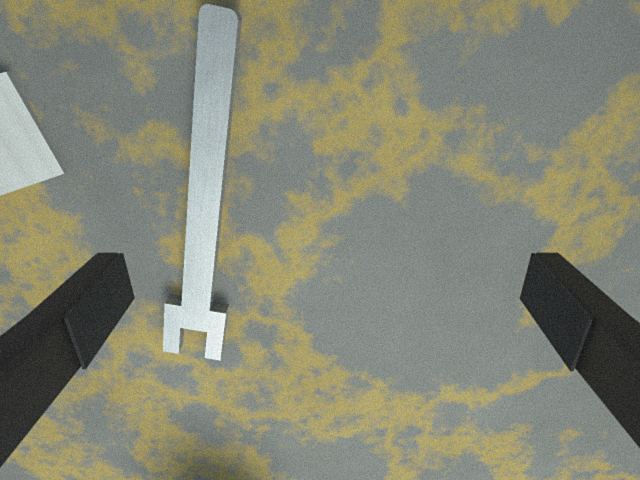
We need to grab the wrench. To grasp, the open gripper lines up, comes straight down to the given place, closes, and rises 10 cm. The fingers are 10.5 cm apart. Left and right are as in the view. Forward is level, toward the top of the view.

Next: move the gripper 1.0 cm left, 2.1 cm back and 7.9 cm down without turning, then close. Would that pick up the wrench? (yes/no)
no

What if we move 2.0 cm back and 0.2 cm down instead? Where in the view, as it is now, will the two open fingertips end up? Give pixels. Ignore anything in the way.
(147, 329) and (505, 329)

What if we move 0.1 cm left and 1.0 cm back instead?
(135, 305) and (515, 305)

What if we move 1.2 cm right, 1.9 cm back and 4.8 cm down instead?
(221, 251) and (492, 250)

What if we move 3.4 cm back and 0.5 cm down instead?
(158, 357) and (493, 359)

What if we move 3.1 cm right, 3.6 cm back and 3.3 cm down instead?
(268, 309) and (549, 309)

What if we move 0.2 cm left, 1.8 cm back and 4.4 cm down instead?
(181, 252) and (458, 252)
